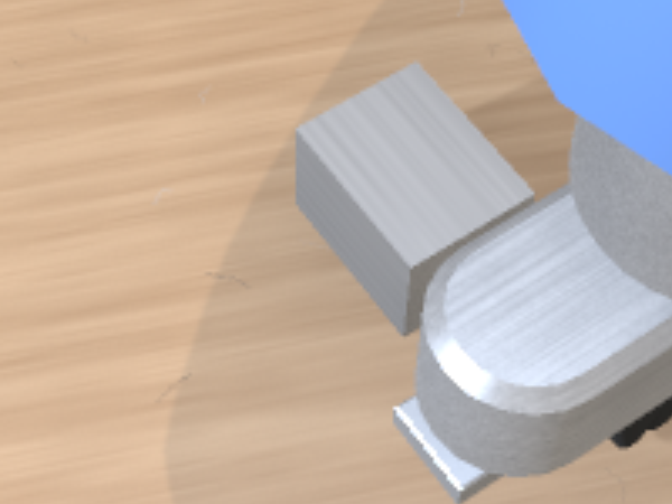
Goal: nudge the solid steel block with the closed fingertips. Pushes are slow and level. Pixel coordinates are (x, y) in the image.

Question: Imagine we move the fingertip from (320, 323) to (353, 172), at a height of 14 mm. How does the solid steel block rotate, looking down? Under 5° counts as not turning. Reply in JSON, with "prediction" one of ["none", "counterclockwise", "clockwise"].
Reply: {"prediction": "clockwise"}
